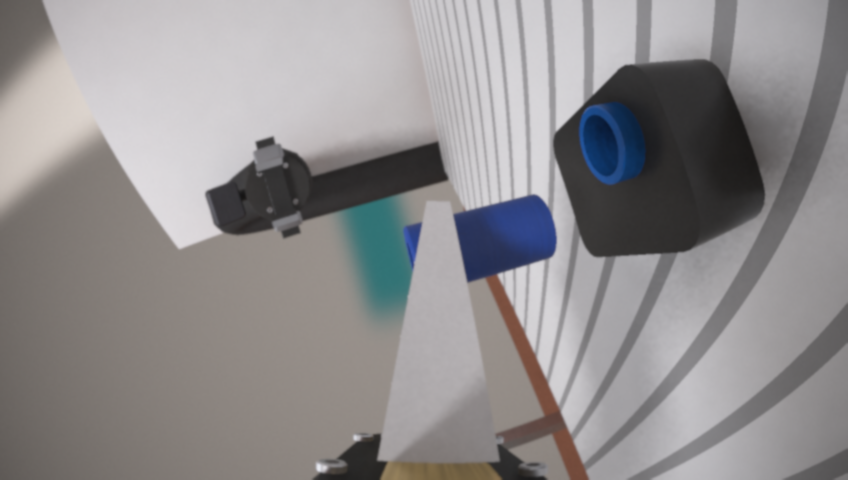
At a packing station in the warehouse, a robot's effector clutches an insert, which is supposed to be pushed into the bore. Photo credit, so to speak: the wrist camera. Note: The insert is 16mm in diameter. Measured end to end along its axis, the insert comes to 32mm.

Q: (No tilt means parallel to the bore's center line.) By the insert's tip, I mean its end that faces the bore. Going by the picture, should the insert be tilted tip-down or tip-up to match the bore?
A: tip-up
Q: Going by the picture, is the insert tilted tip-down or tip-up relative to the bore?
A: tip-down
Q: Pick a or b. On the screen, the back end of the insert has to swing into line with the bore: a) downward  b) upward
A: a
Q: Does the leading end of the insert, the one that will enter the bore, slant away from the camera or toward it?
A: away
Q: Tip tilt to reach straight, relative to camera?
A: 4.6° toward the camera.
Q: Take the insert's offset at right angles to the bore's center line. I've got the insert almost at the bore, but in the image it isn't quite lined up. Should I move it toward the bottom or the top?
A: top
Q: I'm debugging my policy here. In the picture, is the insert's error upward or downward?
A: Downward
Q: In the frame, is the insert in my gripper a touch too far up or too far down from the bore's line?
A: down
